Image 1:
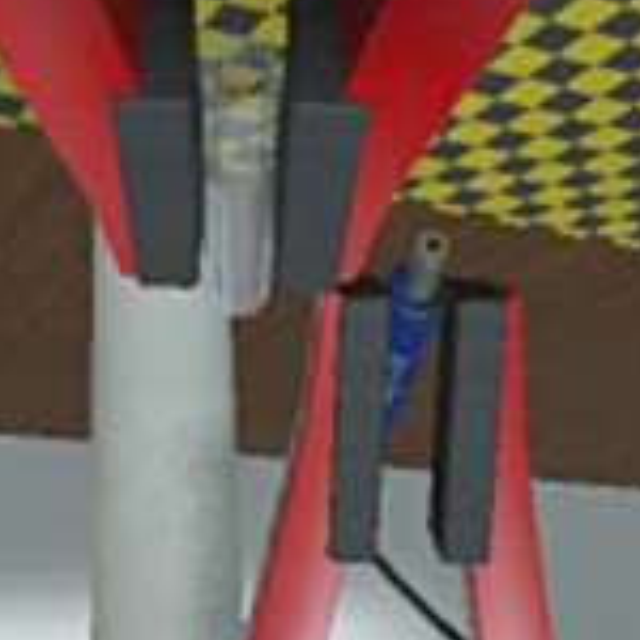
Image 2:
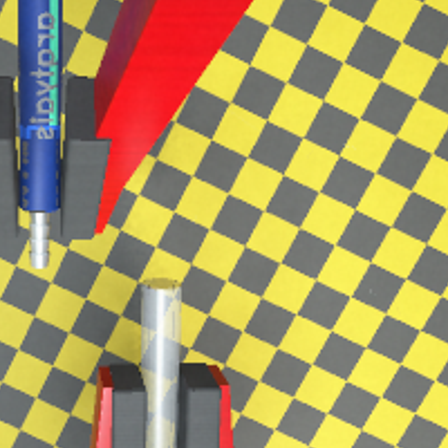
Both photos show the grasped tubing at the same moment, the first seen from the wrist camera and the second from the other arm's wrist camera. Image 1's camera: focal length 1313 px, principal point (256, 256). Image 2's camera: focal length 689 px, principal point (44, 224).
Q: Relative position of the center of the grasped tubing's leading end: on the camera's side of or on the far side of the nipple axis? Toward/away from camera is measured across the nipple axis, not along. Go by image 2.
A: Camera's side
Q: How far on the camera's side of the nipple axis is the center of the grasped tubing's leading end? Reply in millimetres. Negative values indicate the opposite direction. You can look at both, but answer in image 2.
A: 5.4
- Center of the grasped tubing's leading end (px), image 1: (237, 287)
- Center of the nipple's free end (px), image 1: (432, 244)
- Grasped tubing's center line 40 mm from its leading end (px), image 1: (239, 126)
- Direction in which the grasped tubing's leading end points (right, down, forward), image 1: [-0.02, 0.43, 0.90]
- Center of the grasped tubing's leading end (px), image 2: (161, 283)
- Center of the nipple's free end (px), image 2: (39, 265)
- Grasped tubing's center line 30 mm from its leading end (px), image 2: (159, 413)
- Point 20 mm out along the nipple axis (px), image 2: (39, 349)
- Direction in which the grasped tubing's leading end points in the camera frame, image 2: [-0.02, -0.98, -0.21]
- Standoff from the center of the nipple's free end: 1.3 mm
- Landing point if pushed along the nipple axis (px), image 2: (161, 277)
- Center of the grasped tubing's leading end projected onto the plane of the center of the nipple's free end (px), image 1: (236, 291)
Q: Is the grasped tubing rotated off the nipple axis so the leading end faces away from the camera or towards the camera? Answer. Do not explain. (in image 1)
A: Away
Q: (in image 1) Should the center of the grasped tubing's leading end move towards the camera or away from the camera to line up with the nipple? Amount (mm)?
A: Away, 13.0 mm
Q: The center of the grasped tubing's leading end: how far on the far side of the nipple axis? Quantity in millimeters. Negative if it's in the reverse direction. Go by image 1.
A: -13.0
